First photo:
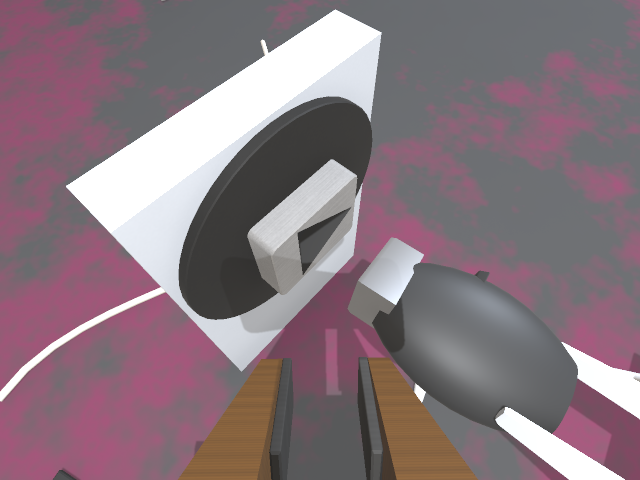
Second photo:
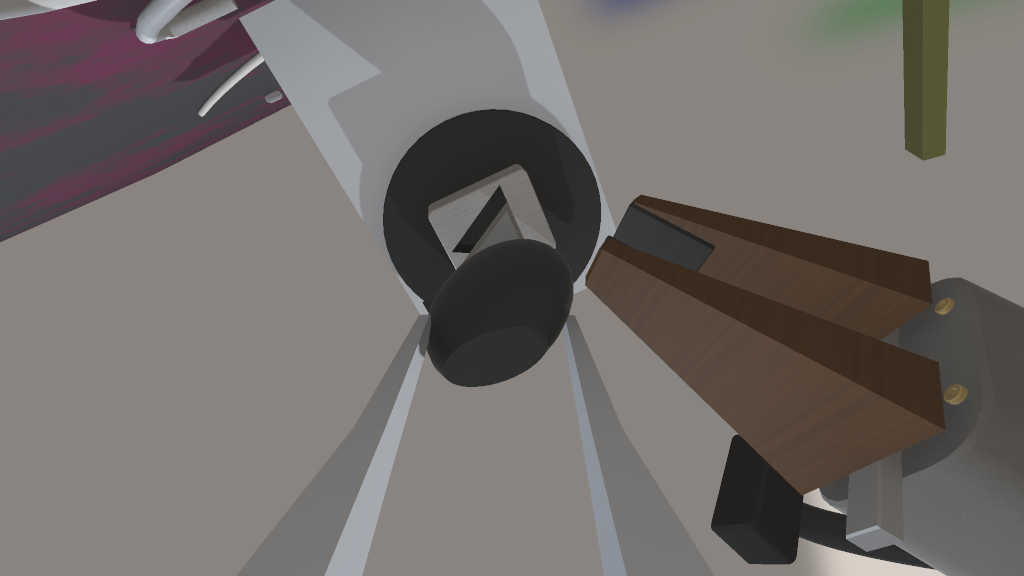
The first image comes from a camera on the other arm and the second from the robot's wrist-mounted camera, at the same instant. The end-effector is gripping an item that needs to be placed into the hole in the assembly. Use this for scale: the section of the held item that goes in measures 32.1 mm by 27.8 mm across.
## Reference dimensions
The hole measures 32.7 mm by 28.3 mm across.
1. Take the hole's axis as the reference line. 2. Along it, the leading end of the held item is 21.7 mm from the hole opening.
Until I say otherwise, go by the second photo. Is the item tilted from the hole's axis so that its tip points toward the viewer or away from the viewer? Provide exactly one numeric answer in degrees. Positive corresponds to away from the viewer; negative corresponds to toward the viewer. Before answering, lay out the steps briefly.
Tip at [502, 251]
50 mm back along its center line: [497, 318]
If it were straight, that would be at [528, 320]
The difference has a component of 12.1 px toward the viewer
At about 3.33 px/mm, that's 12.1 / 3.33 = 3.6 mm
Its tail end leans asin(3.6 / 50) = 4° that way, so its tip points away from the viewer
Answer: 4

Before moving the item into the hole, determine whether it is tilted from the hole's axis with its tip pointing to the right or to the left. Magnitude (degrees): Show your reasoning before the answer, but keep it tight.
Tip at [502, 251]
50 mm back along its center line: [497, 318]
If it were straight, that would be at [528, 320]
The difference has a component of 28.3 px to the left
At about 3.86 px/mm, that's 28.3 / 3.86 = 7.3 mm
Its tail end leans asin(7.3 / 50) = 8° that way, so its tip points to the right
Answer: 8 degrees right

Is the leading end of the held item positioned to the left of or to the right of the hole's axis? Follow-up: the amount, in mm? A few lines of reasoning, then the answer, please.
Tip at [502, 251], hole at [494, 232]
Gap along the axis ≈ 21.7 mm
Pushed straight in, it lands at [494, 232]
Its miss has a component of 0.4 px to the left
Scale that way ≈ 2.53 px/mm
Offset = 0.4 / 2.53 = 0.2 mm
Answer: 0.2 mm left

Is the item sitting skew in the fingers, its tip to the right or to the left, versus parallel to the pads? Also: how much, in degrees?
0 degrees
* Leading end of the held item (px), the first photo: [365, 275]
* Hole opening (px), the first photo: [318, 238]
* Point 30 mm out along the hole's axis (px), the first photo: [385, 291]
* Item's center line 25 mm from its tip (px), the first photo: [431, 316]
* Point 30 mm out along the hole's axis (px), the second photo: [505, 260]
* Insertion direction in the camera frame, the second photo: [-0.16, -0.42, 0.89]
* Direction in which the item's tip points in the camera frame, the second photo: [0.00, -0.41, 0.91]
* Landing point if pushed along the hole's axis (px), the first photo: [318, 238]

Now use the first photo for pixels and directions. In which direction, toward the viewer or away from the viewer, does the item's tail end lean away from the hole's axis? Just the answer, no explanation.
Away
